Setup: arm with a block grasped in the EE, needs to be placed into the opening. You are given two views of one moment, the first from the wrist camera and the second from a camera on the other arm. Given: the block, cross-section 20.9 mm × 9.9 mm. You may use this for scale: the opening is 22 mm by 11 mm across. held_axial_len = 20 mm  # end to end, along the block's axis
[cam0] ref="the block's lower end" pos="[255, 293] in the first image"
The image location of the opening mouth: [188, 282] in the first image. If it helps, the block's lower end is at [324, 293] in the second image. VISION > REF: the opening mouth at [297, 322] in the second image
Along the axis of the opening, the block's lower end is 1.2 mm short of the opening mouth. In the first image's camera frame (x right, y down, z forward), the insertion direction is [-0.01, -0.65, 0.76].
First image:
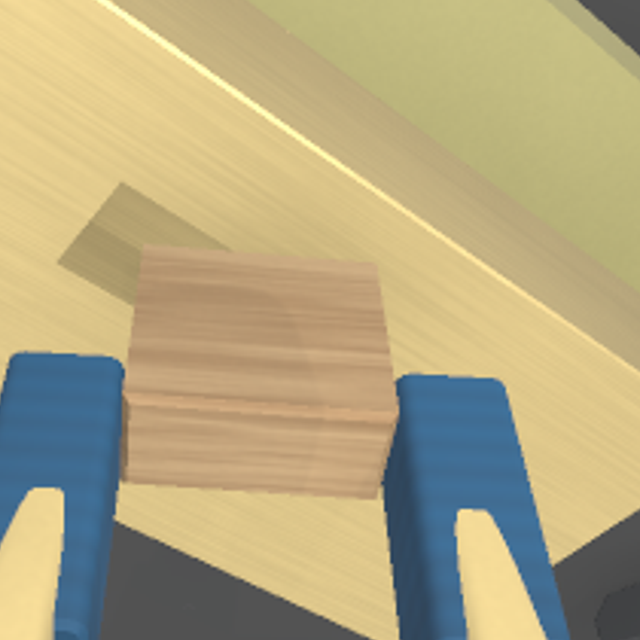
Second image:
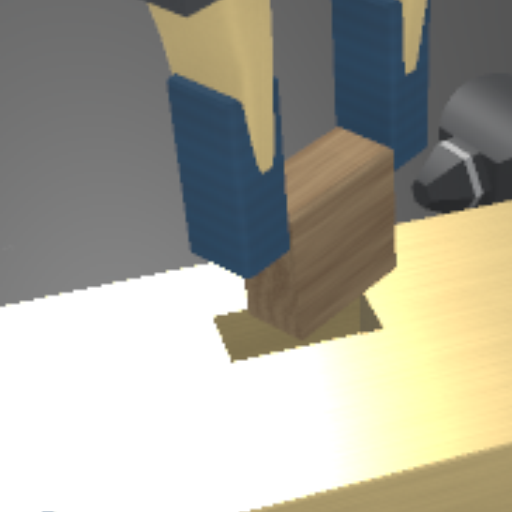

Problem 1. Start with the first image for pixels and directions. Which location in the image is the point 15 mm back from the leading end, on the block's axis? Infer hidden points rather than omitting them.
[255, 405]
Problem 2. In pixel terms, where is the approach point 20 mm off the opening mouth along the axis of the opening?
[179, 437]
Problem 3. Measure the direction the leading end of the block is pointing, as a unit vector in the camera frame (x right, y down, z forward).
[0.00, -0.64, 0.77]
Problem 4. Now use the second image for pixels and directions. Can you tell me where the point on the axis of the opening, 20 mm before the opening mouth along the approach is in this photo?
[288, 201]
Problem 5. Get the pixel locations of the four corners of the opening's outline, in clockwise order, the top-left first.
[211, 316], [359, 284], [384, 329], [231, 364]
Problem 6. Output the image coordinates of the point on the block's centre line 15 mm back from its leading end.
[317, 204]
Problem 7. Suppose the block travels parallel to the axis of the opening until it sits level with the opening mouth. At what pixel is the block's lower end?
[324, 300]
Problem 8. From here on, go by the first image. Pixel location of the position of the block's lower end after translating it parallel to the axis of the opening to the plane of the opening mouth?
[255, 285]
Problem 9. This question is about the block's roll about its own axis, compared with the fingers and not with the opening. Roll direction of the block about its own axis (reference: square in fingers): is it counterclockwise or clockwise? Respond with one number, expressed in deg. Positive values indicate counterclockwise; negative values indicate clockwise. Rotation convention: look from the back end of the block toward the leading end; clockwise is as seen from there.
-1
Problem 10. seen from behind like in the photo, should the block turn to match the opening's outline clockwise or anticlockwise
clockwise
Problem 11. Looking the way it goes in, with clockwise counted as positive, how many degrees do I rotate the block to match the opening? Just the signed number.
+32
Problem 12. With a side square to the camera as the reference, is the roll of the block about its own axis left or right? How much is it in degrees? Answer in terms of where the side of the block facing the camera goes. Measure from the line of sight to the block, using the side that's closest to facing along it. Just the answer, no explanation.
6° right
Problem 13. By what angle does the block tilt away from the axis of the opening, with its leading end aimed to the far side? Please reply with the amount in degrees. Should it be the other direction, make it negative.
0
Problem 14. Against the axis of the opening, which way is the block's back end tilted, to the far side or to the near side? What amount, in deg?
0°
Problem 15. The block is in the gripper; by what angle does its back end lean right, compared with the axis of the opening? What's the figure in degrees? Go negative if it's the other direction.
-1
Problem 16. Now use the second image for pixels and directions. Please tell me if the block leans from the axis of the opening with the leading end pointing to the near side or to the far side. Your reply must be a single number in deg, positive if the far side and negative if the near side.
0
